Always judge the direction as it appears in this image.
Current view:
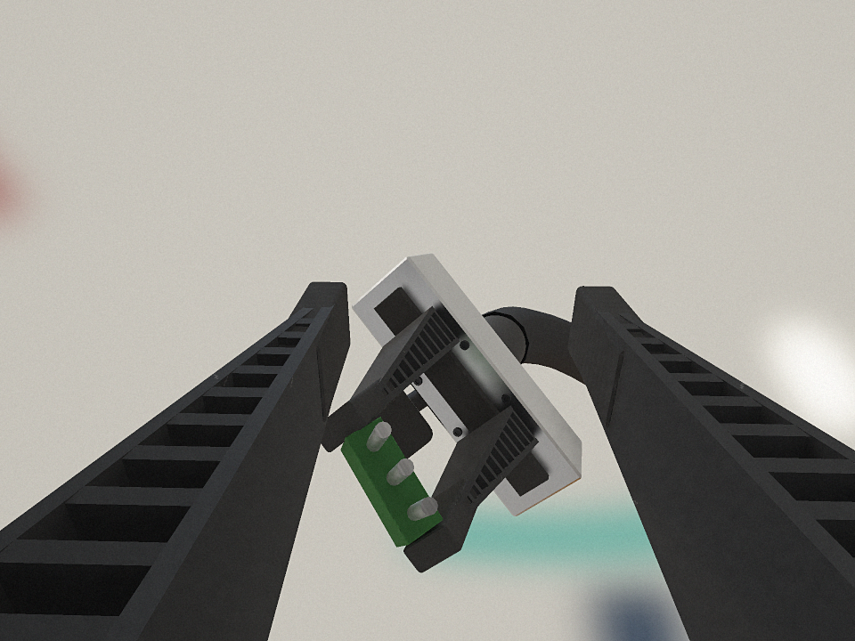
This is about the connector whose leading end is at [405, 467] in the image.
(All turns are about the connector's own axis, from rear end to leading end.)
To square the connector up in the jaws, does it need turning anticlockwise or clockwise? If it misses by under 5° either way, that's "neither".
Anticlockwise
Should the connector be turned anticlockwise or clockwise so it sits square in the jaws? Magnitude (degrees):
Anticlockwise, 9°
